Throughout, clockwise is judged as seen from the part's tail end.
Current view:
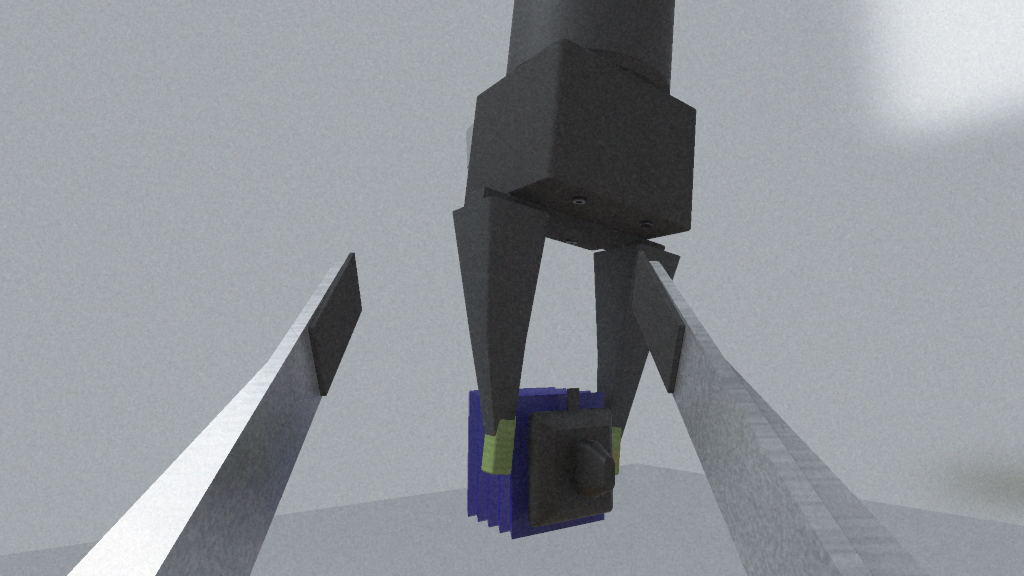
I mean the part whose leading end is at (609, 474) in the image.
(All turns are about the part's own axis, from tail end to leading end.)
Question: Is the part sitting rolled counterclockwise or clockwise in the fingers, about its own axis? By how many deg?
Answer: clockwise, 7°
